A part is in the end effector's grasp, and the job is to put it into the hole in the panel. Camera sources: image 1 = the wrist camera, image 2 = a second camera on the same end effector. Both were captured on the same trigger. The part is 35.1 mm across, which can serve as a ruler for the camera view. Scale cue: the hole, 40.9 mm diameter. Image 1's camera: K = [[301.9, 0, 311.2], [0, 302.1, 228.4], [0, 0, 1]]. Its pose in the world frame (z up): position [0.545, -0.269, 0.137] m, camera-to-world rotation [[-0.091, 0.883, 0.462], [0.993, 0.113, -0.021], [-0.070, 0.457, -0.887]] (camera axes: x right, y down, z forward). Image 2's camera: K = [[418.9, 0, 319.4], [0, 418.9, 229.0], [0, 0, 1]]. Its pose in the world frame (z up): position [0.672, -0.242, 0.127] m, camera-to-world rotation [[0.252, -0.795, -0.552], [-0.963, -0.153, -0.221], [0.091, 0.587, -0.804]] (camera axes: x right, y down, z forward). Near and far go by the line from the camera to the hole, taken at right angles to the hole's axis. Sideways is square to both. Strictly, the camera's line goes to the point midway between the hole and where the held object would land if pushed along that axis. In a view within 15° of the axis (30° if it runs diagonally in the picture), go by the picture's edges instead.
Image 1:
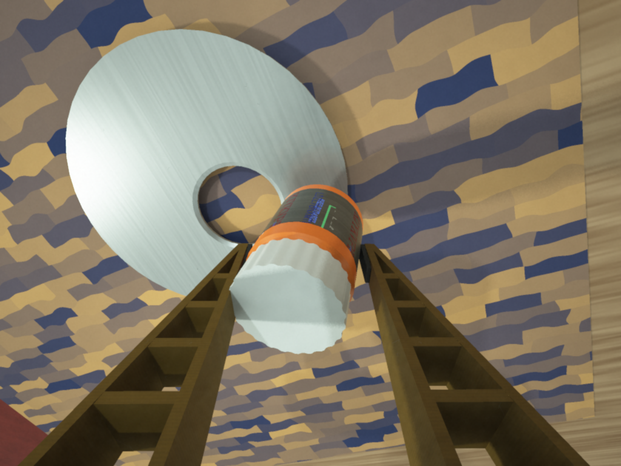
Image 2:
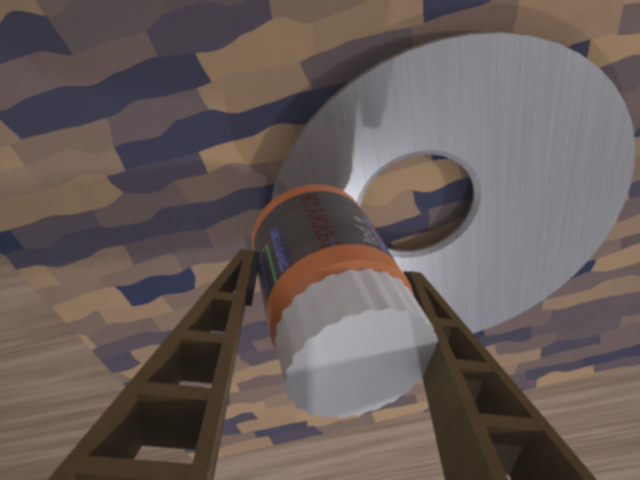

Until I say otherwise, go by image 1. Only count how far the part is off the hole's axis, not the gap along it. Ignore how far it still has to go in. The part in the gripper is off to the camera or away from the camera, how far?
To the camera, 17.6 mm.
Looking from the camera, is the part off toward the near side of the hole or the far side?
Near side
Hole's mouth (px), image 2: [417, 208]
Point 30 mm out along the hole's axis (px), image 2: [446, 264]
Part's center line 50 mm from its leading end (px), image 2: [361, 362]
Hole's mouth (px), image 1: [239, 208]
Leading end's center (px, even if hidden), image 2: [308, 232]
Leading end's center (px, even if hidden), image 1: [321, 222]
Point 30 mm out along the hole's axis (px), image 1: [217, 239]
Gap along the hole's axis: 16.3 mm
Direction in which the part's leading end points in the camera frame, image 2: [-0.24, -0.54, 0.81]
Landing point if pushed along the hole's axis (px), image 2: [305, 204]
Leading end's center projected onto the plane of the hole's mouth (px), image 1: [322, 206]
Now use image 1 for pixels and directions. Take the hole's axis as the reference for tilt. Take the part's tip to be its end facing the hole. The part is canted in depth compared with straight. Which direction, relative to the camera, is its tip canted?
Toward the camera
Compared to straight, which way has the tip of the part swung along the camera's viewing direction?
Toward the camera
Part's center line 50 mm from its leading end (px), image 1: [286, 309]
